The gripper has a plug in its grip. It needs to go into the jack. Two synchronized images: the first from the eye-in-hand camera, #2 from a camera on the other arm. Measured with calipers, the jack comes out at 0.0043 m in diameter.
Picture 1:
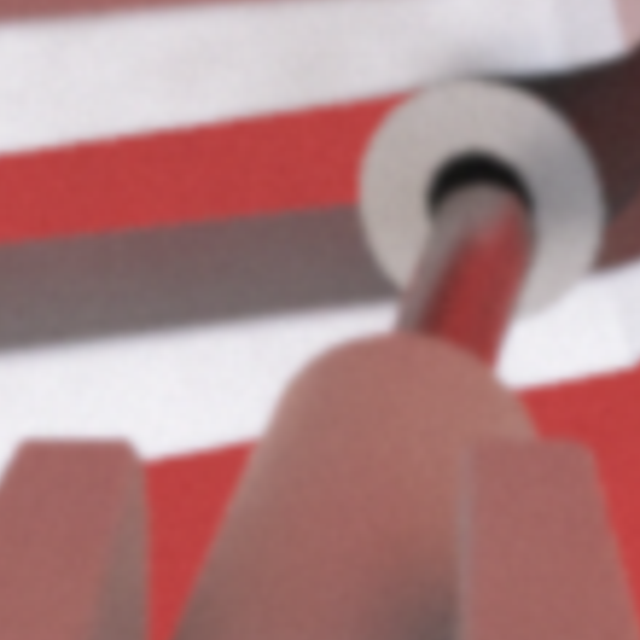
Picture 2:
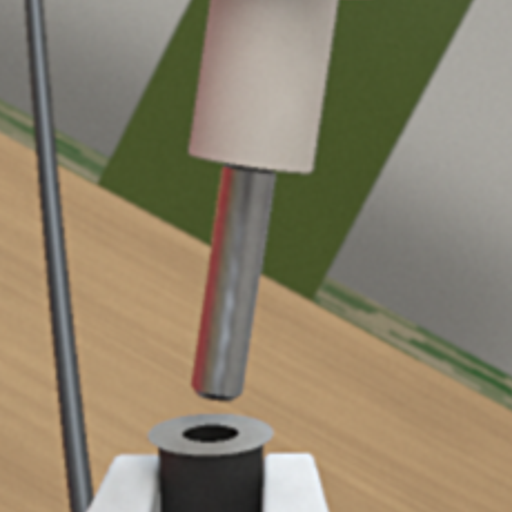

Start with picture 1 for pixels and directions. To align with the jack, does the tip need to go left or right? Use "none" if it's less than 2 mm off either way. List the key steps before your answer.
Tip at x=488, y=230, jack at x=480, y=204
Gap along the axis ≈ 2.5 mm
Pushed straight in, it lands at x=509, y=210
Its miss has a component of 29.1 px right
Scale that way ≈ 25.69 px/mm
Offset = 29.1 / 25.69 = 1.1 mm
Answer: none

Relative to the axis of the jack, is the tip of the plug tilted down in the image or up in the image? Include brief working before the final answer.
Tip at x=488, y=230
20 mm back along its center line: x=392, y=487
If it were straight, that would be at x=306, y=403
The difference has a component of 78.0 px down in the image
At about 29.06 px/mm, that's 78.0 / 29.06 = 2.7 mm
Its back end leans asin(2.7 / 20) = 8° that way, so its tip points up in the image
Answer: Up

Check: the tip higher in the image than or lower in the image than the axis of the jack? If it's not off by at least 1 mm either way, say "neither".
neither
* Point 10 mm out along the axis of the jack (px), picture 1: x=395, y=283
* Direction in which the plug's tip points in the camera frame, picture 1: [0.18, -0.31, 0.93]
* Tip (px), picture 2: x=215, y=397
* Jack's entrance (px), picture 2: x=210, y=434
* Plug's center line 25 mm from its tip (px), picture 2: x=263, y=69
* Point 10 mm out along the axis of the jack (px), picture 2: x=207, y=305
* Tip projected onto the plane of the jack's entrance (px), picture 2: x=216, y=429

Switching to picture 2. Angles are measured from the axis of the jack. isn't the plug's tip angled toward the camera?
yes

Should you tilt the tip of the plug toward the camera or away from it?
away
